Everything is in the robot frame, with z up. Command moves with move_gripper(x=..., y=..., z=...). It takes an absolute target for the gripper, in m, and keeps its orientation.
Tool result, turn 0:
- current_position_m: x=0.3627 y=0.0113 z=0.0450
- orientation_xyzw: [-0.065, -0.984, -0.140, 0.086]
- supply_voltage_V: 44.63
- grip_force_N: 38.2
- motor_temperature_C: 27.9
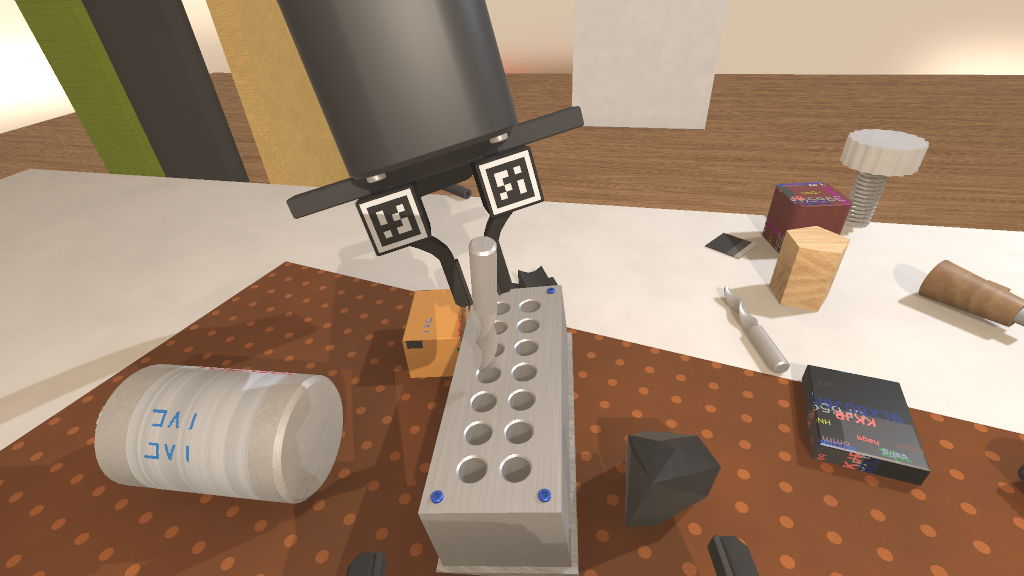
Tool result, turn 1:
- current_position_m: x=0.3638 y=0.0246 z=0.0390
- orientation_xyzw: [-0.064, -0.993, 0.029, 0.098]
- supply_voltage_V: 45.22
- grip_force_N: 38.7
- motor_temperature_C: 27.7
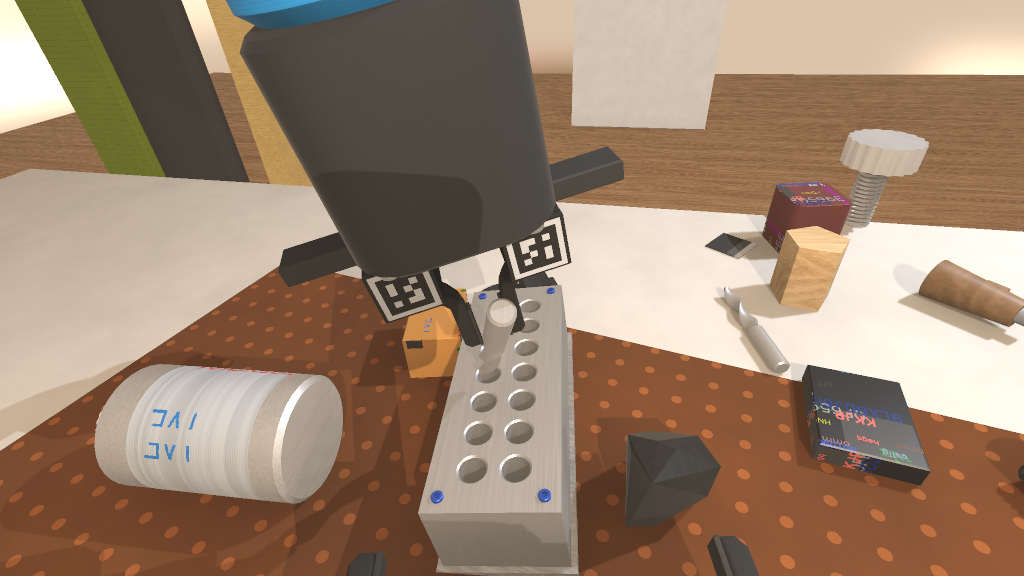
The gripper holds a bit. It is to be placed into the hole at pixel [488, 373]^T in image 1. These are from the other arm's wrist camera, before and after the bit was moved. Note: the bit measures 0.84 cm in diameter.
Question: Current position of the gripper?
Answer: x=0.3638 y=0.0246 z=0.0390

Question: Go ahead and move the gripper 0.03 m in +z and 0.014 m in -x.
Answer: move_gripper(x=0.3498, y=0.0246, z=0.0690)
